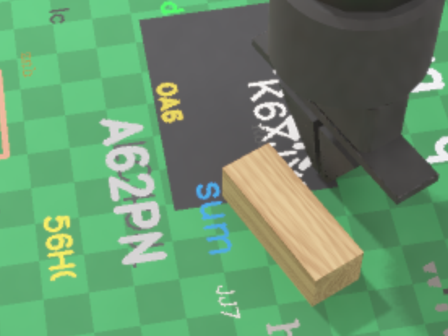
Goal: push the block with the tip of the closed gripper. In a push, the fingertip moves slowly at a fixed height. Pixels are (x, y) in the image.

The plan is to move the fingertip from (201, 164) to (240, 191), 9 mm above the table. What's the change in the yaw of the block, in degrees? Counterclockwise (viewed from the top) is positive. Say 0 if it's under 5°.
0
